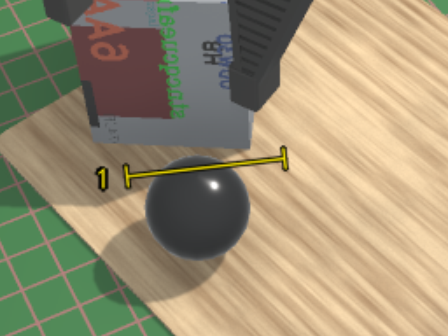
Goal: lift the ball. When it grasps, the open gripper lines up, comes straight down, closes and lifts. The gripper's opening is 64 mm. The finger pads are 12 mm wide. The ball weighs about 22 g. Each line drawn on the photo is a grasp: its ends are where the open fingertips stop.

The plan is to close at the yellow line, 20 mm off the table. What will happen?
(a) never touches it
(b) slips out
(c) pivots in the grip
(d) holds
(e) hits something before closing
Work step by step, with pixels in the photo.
Open fingertips: (127, 176) and (284, 158)
Way in: clear.
The fingers overlap it by 15 mm from their tips.
They meet a corner or a slope.
That's too steep for friction to hold.
Answer: b
